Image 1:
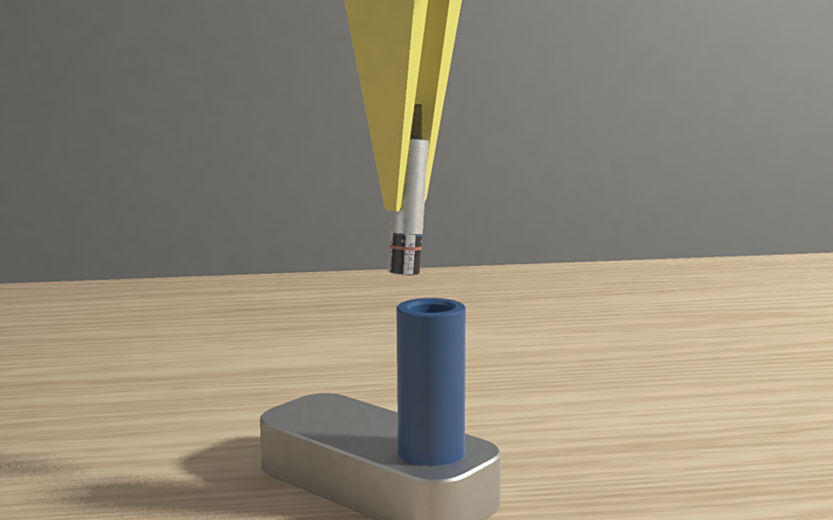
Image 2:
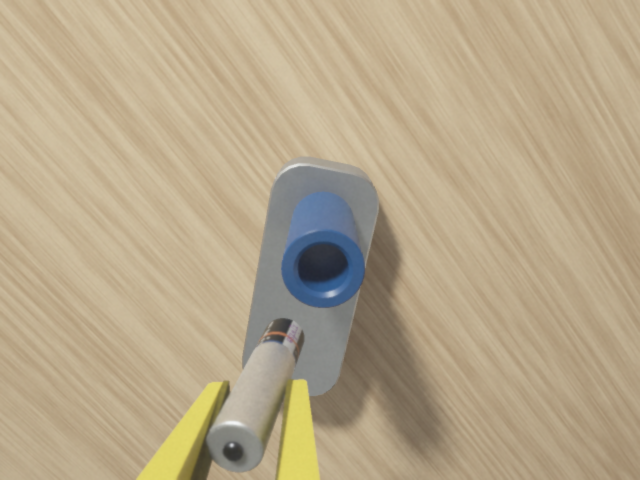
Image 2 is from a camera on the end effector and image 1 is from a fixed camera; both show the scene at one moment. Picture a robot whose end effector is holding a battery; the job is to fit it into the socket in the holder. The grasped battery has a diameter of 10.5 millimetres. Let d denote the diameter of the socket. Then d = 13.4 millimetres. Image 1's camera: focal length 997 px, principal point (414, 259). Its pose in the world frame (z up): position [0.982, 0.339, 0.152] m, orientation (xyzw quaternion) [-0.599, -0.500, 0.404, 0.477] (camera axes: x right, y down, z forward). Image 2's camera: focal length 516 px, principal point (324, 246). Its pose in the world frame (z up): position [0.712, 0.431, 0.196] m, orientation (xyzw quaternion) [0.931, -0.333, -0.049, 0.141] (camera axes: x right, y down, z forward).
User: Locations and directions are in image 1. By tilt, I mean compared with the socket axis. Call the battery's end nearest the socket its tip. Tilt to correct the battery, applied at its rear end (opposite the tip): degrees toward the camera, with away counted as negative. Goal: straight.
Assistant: 6°
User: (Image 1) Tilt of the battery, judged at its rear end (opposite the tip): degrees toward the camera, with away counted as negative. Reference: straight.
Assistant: -6°
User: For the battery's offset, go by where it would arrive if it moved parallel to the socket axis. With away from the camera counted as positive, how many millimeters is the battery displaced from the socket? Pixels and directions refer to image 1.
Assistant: 16.2 mm
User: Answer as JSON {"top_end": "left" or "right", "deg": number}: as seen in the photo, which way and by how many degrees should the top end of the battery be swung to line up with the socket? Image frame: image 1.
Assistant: {"top_end": "left", "deg": 4}
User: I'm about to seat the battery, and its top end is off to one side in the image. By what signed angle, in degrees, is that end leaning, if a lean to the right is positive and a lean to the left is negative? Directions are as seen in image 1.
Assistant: 4°
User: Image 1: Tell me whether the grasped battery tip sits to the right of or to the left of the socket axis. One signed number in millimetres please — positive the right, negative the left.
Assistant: -8.7
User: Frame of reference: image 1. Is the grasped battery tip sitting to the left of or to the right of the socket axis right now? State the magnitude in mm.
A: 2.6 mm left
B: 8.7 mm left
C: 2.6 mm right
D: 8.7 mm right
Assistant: B
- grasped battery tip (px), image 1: (403, 273)
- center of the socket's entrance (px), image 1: (430, 306)
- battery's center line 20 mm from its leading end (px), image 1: (407, 213)
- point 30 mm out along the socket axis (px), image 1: (430, 212)
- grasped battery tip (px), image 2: (284, 336)
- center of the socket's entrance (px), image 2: (323, 270)
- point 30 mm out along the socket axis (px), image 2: (323, 319)
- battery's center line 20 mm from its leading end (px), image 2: (266, 377)
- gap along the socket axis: 6.8 mm
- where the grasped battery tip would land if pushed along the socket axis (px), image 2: (286, 324)
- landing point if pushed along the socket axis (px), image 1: (403, 293)
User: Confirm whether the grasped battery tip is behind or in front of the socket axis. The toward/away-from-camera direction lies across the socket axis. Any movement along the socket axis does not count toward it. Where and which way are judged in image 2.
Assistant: behind
